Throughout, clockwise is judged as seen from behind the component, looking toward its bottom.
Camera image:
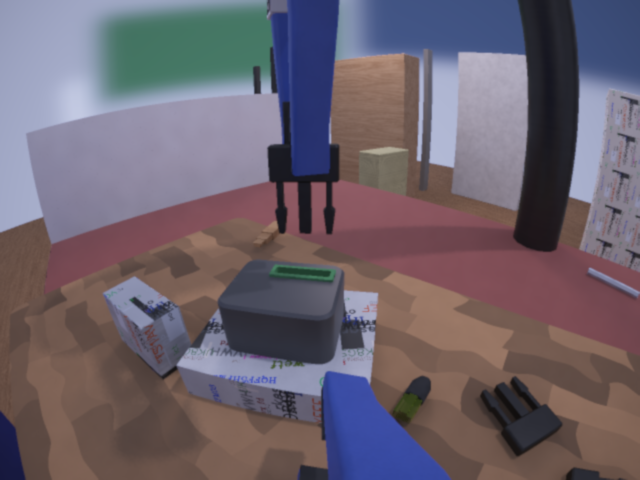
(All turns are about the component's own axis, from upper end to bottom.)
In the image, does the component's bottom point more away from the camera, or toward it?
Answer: away
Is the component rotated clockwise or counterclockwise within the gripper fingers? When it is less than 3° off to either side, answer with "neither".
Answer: clockwise
